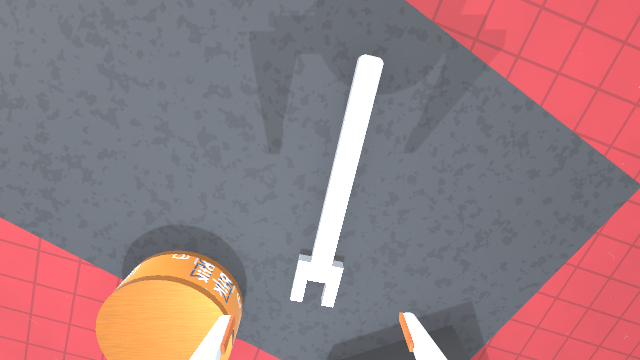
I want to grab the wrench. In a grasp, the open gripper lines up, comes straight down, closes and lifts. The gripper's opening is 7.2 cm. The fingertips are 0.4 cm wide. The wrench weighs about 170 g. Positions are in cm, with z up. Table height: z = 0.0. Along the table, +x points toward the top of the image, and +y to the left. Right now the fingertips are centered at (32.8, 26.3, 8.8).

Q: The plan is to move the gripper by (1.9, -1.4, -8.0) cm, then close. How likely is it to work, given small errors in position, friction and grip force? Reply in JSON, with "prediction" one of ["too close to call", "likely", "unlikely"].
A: {"prediction": "too close to call"}

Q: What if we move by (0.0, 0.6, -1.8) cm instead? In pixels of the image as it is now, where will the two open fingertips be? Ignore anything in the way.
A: (231, 292) and (379, 291)

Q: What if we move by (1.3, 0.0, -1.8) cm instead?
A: (241, 268) and (392, 267)

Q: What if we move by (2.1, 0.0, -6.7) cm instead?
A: (256, 213) and (375, 212)

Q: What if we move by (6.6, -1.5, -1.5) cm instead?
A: (266, 162) and (436, 161)

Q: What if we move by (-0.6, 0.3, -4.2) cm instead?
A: (246, 275) and (375, 274)

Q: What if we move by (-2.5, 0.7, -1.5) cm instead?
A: (232, 339) and (375, 338)
